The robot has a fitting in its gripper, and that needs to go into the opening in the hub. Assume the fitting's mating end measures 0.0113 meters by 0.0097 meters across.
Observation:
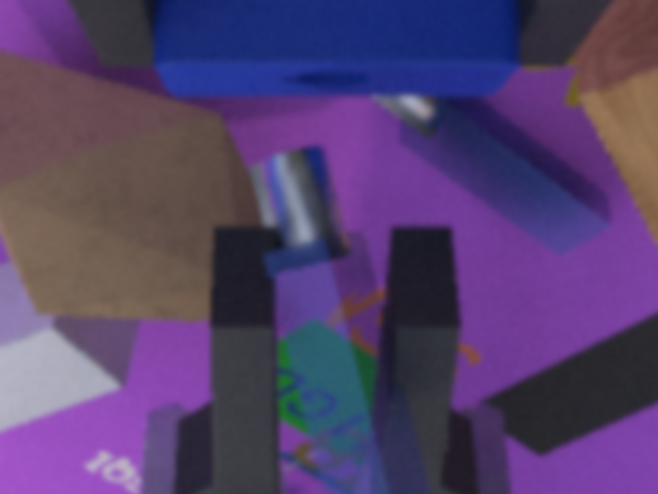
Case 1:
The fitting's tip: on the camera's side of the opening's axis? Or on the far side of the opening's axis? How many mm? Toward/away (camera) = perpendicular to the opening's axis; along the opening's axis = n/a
Can't tell exactly from this view: somewhere between 2.0 mm to the far side and 13.0 mm to the far side. A closer look or another angle would help.
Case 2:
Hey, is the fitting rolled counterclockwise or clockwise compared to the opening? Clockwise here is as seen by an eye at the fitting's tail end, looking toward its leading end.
counterclockwise
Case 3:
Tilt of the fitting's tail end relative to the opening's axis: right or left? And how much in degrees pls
right, 14°
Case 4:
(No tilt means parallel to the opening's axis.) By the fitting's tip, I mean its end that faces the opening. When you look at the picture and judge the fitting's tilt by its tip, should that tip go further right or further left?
The tip should go further right.
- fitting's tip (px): [291, 154]
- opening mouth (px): [333, 79]
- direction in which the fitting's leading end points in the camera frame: [-0.25, -0.97, 0.02]
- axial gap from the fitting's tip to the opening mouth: 9.9 mm
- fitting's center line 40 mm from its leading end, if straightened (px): [291, 434]
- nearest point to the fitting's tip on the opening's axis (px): [333, 149]
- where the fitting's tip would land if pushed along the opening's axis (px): [291, 85]
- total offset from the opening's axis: 7.6 mm
